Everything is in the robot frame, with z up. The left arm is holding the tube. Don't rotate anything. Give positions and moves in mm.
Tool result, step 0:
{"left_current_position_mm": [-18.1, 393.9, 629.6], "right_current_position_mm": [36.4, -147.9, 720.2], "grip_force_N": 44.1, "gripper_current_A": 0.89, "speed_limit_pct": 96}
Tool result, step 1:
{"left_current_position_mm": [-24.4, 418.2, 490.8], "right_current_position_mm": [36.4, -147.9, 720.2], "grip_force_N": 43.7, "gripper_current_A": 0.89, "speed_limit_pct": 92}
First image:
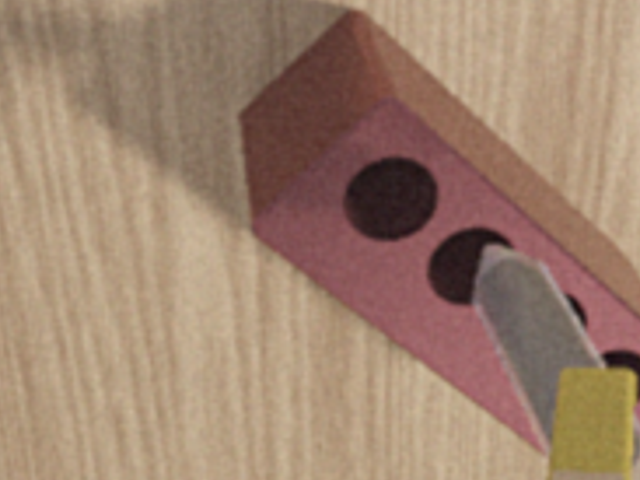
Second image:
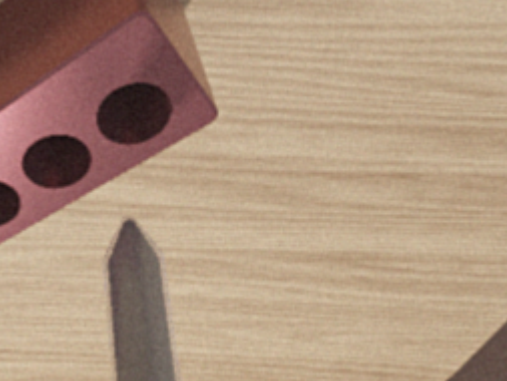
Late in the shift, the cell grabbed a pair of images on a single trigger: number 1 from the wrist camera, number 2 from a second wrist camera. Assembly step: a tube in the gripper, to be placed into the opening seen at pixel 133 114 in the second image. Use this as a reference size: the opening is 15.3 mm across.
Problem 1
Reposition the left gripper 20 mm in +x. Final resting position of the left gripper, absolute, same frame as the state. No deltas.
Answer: [-4.4, 418.2, 490.8]
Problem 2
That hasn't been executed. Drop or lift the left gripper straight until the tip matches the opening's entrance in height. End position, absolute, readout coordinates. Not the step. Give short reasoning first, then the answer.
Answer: Now at [-24.4, 418.2, 490.8]
Move by [0.0, 0.0, -18.2]
x: -24.4 + 0.0 = -24.4
y: 418.2 + 0.0 = 418.2
z: 490.8 - 18.2 = 472.6
So: [-24.4, 418.2, 472.6]
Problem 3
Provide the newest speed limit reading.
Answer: 92%
